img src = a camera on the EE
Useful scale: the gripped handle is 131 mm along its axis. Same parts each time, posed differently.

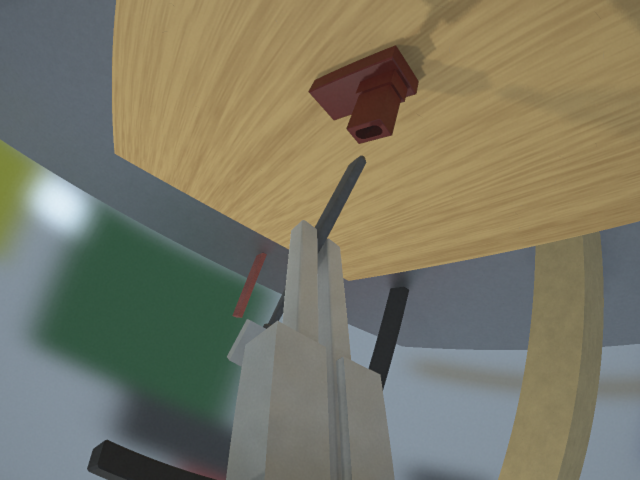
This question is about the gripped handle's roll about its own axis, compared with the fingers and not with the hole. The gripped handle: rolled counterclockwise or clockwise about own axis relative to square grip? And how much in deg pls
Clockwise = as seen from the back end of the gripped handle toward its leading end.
counterclockwise, 9 degrees

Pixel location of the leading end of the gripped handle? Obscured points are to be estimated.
[359, 159]

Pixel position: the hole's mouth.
[368, 132]

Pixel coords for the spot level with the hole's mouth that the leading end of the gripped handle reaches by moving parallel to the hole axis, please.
[368, 132]

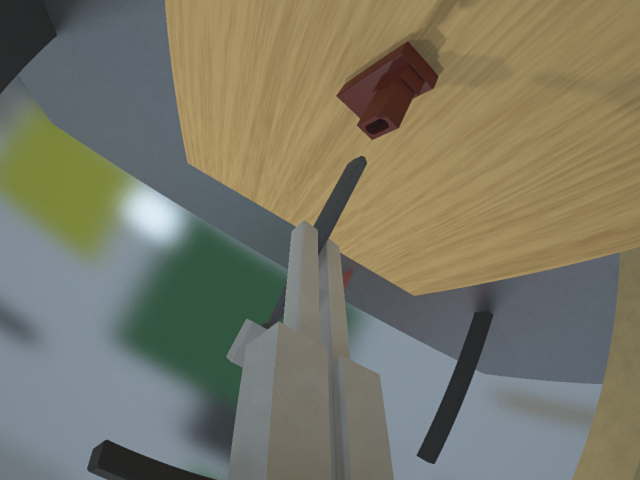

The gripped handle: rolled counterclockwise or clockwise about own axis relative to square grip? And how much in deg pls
0 degrees

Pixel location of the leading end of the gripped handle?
[359, 159]

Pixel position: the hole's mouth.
[376, 126]

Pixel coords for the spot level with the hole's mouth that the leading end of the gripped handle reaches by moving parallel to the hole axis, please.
[376, 126]

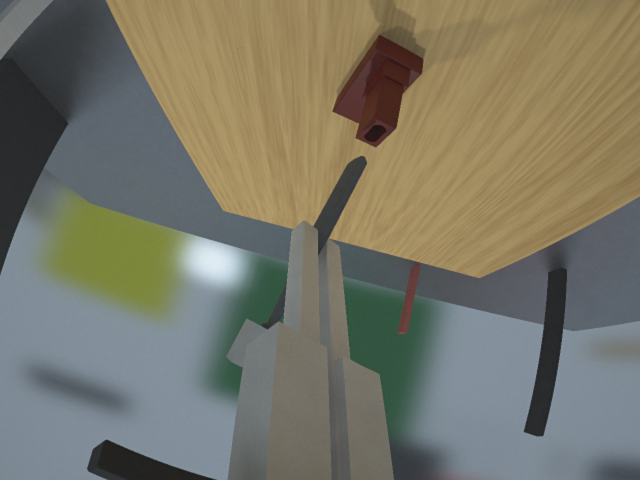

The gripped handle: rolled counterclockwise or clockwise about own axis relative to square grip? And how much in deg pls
0 degrees

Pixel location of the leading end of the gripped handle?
[359, 159]

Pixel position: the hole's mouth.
[375, 133]

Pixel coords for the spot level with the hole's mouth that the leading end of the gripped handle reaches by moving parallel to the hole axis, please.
[365, 135]

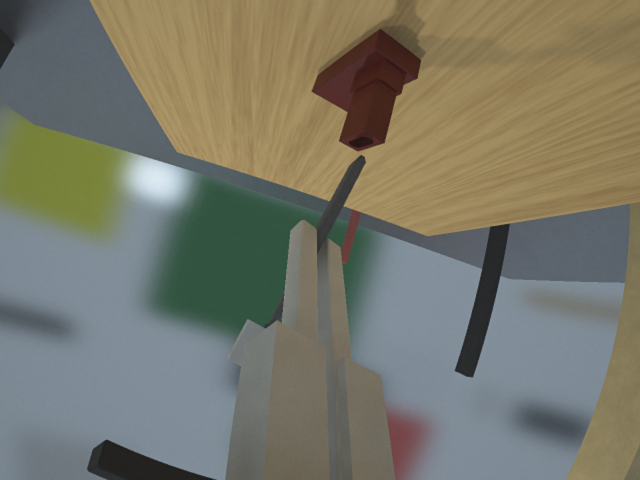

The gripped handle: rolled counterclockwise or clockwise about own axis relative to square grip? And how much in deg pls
counterclockwise, 13 degrees

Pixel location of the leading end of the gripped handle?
[359, 159]

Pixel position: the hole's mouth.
[360, 142]

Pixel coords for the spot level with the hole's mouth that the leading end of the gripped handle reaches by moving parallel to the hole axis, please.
[363, 146]

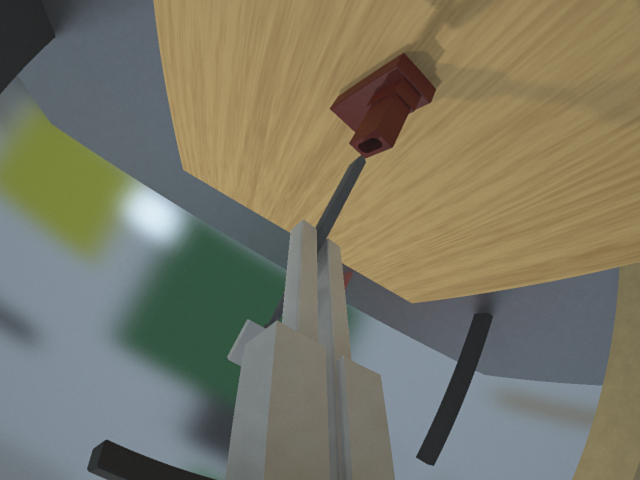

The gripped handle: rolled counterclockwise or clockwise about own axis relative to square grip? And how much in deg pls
counterclockwise, 12 degrees

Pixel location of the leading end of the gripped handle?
[359, 159]

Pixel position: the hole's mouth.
[369, 145]

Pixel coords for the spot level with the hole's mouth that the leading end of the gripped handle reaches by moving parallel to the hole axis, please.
[367, 145]
